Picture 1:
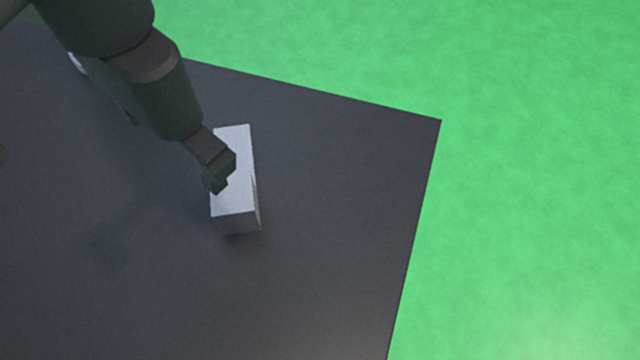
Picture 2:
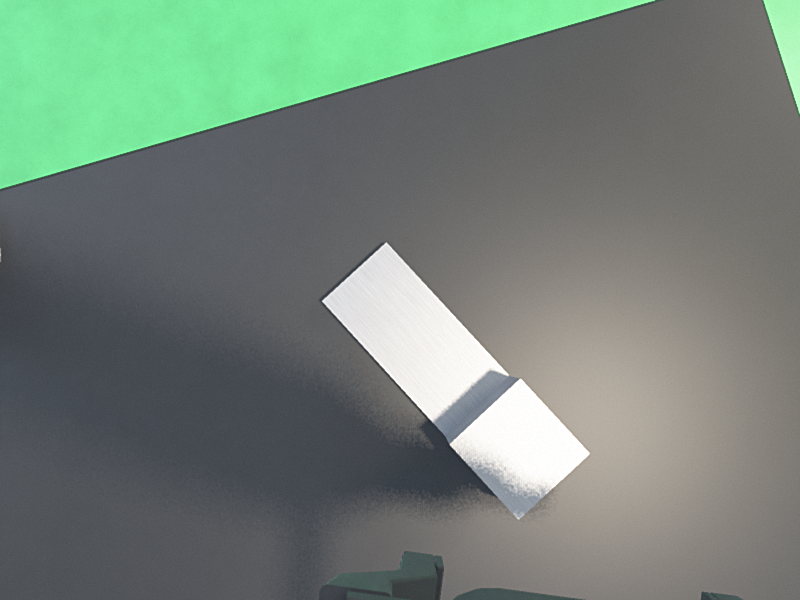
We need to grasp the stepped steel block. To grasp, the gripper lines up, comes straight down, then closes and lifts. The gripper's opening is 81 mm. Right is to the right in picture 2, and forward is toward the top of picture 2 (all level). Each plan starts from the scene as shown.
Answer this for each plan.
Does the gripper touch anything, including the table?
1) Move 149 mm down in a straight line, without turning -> No
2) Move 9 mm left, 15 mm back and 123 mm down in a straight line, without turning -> No
